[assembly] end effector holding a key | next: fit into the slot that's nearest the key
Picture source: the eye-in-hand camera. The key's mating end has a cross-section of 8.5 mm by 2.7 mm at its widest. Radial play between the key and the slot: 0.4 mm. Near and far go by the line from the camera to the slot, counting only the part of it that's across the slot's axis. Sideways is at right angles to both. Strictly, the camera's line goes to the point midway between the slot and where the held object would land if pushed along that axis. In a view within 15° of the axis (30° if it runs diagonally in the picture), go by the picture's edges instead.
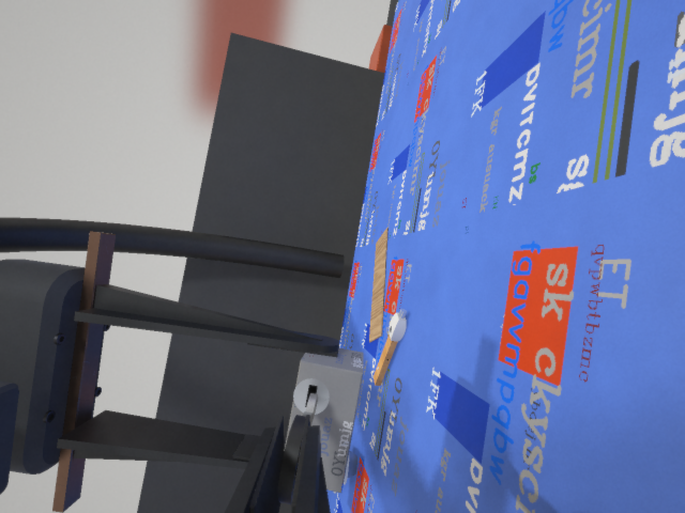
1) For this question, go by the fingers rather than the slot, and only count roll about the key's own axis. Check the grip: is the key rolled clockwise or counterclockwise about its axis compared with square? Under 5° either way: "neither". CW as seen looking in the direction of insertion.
Clockwise

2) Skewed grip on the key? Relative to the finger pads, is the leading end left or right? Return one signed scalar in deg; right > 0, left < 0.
5

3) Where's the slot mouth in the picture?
(311,396)

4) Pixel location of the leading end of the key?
(314,398)

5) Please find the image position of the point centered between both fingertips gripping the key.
(295,449)

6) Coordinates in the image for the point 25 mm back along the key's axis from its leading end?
(304,428)

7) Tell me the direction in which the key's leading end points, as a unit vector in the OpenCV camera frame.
[0.06, 0.00, 1.00]

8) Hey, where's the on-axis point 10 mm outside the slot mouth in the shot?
(307,406)

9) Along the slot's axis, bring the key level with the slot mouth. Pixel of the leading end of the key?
(314,397)

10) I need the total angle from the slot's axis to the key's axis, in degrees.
1
